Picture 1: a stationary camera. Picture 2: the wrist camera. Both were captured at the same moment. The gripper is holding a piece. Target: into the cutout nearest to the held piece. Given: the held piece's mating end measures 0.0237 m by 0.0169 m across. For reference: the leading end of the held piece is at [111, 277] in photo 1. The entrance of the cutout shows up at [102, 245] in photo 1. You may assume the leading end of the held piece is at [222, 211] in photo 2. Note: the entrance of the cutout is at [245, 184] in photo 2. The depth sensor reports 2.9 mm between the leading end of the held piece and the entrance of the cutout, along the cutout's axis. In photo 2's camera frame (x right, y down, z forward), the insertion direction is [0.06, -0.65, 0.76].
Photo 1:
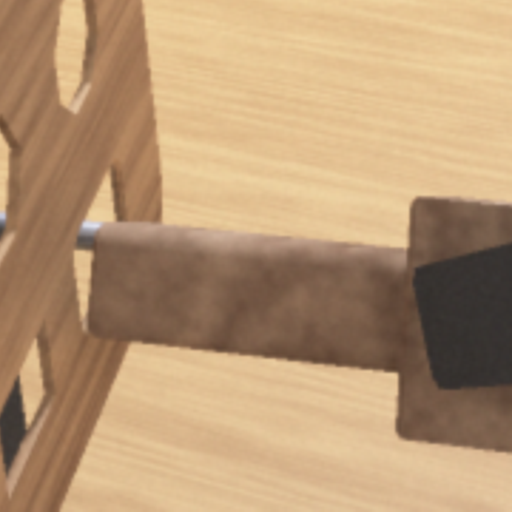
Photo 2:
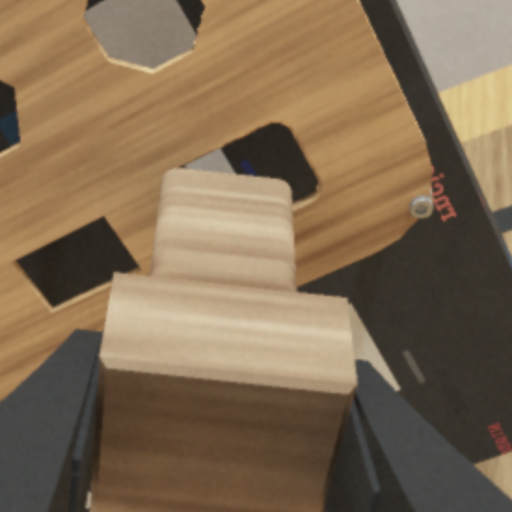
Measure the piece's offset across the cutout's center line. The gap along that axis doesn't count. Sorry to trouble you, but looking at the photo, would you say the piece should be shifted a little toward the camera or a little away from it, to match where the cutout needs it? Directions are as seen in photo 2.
toward
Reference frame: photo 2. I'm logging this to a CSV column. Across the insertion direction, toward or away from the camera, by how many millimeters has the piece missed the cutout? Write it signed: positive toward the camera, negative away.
-4.1
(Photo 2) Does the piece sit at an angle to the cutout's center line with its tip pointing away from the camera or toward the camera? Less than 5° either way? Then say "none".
none
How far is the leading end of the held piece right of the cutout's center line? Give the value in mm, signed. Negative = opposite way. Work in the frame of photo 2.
-4.1
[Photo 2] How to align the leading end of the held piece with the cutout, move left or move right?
right
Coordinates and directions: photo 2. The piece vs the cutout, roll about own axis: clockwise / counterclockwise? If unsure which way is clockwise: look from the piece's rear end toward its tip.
clockwise
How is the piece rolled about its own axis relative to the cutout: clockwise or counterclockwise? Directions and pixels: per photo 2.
clockwise
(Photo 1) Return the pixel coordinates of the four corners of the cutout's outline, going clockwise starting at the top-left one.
[118, 154], [128, 242], [85, 339], [73, 247]
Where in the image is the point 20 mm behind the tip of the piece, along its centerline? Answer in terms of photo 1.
[240, 291]
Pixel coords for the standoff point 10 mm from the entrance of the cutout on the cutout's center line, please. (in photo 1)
[165, 251]
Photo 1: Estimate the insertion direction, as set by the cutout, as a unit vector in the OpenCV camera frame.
[-0.94, -0.04, 0.34]
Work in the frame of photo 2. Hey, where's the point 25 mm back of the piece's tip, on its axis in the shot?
[219, 289]
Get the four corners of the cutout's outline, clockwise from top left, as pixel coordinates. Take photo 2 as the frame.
[166, 176], [283, 118], [324, 193], [211, 245]
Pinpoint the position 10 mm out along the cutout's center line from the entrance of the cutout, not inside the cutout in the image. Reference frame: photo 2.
[245, 212]
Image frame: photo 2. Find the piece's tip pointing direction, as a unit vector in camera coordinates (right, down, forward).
[0.06, -0.65, 0.76]
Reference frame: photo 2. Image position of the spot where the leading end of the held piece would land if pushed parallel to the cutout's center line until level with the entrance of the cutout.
[223, 203]
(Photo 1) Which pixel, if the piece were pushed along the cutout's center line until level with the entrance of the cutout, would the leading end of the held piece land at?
[92, 275]
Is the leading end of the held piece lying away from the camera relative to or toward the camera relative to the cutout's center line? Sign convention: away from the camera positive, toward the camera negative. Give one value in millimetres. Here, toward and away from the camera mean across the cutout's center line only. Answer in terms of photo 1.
-3.4
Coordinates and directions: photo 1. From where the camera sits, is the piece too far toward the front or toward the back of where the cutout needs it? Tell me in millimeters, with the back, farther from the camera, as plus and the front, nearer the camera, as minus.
-3.4 mm
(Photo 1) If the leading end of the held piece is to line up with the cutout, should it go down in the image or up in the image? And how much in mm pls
4.7 mm up
